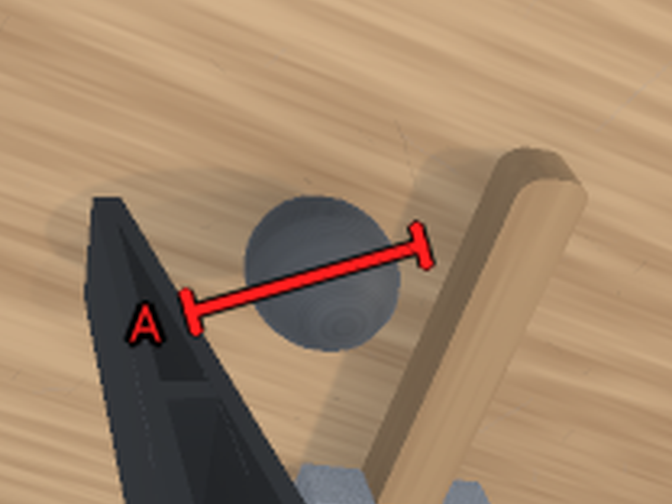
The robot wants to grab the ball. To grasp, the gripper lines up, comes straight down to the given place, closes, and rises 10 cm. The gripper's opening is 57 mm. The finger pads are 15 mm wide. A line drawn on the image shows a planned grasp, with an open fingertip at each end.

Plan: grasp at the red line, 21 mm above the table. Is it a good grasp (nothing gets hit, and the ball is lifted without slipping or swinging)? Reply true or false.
true
